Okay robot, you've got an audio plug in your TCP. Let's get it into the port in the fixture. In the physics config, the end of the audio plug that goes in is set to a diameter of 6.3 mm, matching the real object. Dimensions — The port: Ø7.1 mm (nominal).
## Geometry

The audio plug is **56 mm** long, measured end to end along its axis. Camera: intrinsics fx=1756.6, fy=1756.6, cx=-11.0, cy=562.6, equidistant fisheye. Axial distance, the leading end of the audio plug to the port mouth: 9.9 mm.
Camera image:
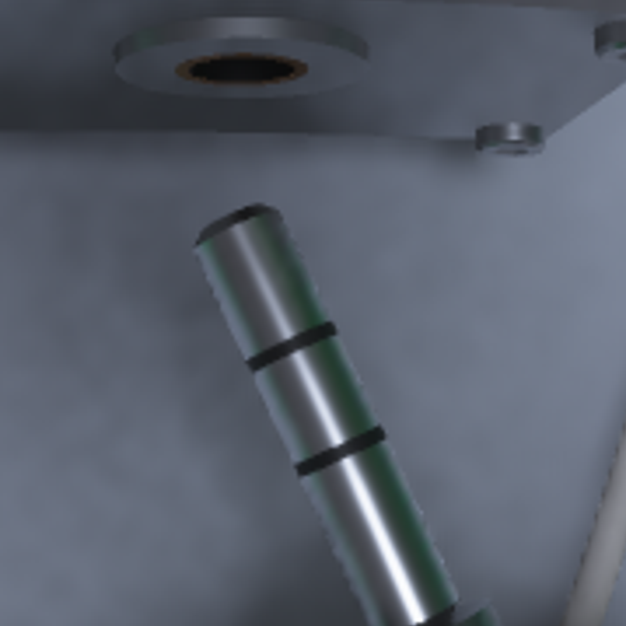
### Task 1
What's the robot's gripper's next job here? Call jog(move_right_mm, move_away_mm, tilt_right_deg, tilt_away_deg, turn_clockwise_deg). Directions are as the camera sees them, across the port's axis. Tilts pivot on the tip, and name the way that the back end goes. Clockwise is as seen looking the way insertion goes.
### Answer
jog(0.9, -1.0, -25, -1, 0)
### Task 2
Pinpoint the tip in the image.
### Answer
[230, 218]
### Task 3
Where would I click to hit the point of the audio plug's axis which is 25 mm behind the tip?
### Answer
[390, 561]
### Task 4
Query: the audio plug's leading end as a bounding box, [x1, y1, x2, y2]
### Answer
[200, 203, 260, 233]
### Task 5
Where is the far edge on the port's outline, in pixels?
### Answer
[241, 82]
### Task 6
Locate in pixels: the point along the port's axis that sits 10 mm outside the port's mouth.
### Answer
[244, 217]
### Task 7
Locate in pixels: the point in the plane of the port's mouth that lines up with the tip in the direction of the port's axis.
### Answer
[227, 73]
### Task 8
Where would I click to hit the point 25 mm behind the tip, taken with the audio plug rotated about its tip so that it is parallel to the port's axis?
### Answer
[231, 596]
